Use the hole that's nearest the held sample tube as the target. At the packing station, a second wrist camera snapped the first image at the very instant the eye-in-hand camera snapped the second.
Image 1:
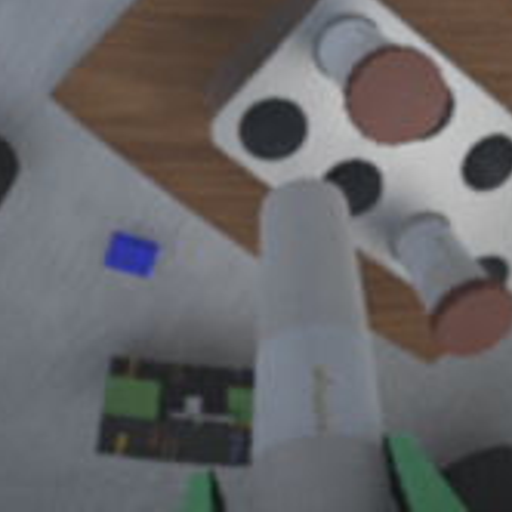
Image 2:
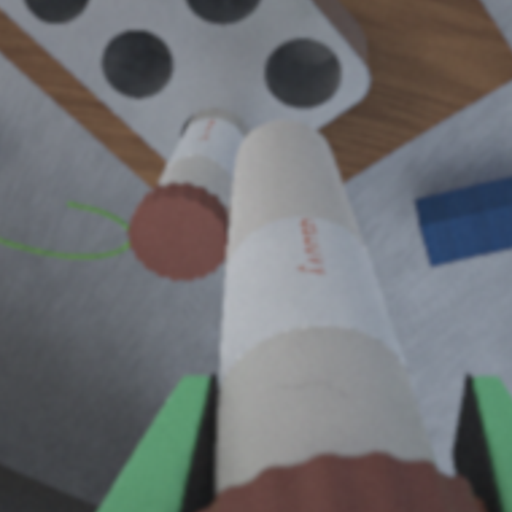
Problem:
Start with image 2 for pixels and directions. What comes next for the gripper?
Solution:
Tilt the held sample tube's rear end 6° left and 9° away from the camera, pivoting on its tip. Then guide it straight in.
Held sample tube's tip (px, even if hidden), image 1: [304, 209]
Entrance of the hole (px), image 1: [273, 129]
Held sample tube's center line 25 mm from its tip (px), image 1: [308, 264]
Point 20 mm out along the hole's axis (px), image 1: [279, 148]
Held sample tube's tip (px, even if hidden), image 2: [283, 164]
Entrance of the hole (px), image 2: [302, 74]
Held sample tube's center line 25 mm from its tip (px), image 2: [288, 202]
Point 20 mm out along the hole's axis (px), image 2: [299, 93]
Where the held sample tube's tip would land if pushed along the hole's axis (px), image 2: [300, 74]
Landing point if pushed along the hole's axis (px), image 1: [275, 128]
